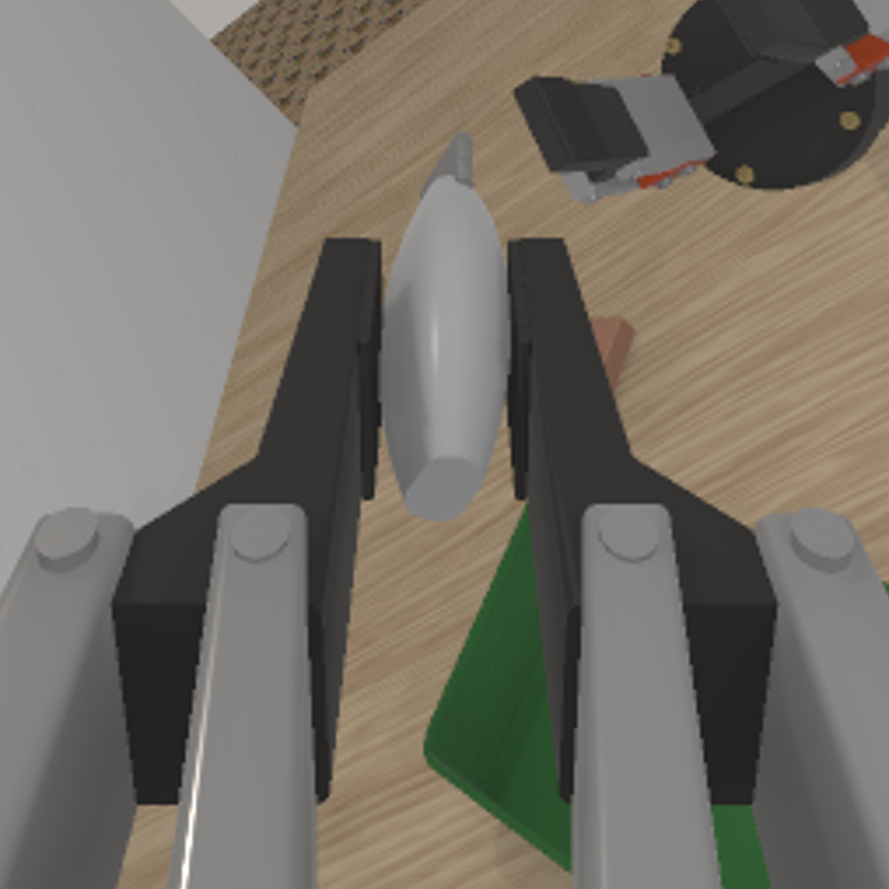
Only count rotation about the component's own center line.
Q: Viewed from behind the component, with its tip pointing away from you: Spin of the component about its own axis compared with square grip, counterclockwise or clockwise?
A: Clockwise

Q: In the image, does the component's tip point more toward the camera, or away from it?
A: Away
